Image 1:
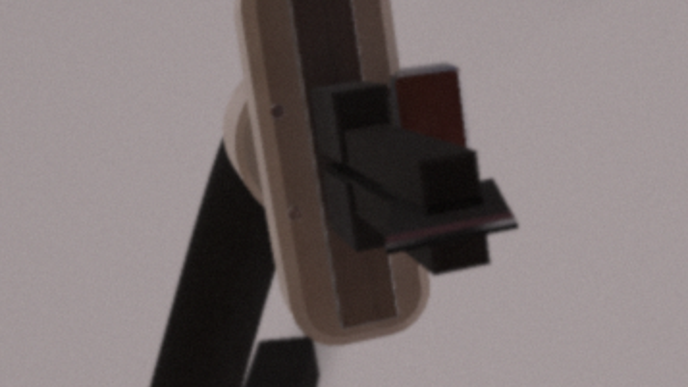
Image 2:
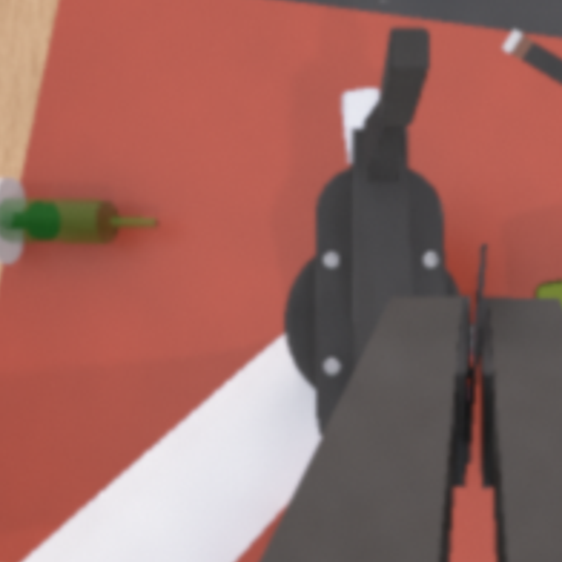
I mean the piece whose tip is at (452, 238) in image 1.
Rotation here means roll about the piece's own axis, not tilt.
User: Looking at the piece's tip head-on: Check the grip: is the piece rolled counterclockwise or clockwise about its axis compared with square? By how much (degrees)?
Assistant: Counterclockwise, 4 degrees
